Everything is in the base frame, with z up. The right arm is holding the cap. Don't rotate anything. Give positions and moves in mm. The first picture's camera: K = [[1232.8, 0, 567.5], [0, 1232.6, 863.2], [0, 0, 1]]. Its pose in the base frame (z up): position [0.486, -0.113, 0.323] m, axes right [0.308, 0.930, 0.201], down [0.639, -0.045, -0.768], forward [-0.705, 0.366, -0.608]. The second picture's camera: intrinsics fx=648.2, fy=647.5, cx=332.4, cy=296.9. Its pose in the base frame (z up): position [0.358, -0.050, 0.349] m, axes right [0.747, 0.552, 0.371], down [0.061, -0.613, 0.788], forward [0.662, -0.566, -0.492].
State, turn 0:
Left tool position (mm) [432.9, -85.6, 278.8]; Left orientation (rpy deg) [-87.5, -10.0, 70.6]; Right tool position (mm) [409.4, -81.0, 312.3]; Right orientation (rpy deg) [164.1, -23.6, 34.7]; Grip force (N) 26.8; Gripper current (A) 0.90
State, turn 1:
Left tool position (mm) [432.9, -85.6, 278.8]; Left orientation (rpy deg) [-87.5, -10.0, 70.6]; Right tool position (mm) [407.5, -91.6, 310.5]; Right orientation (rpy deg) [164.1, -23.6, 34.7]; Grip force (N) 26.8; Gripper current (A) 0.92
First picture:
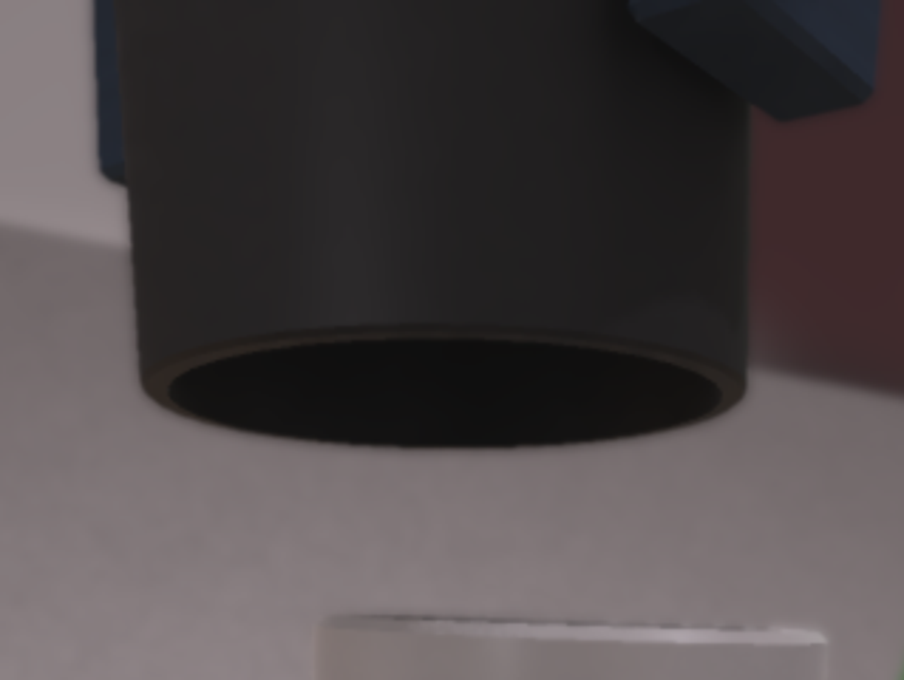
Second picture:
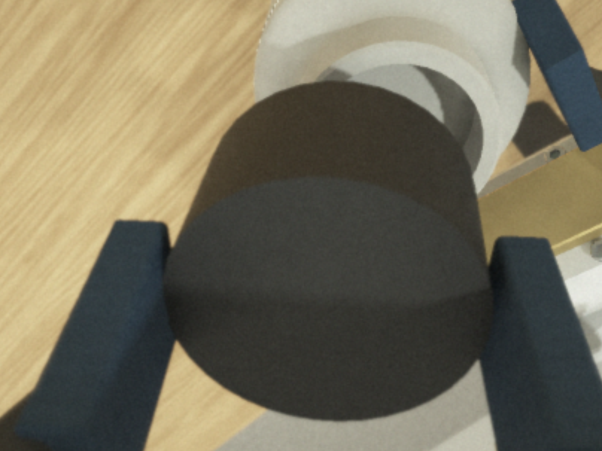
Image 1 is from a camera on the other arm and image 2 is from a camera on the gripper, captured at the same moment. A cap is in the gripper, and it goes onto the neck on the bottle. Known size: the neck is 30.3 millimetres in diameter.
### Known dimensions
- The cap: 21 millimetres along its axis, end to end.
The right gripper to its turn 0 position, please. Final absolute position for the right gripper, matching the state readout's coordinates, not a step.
[409.4, -81.0, 312.3]
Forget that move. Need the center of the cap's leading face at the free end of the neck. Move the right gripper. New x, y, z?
[418.1, -85.6, 302.1]
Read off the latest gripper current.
0.92 A
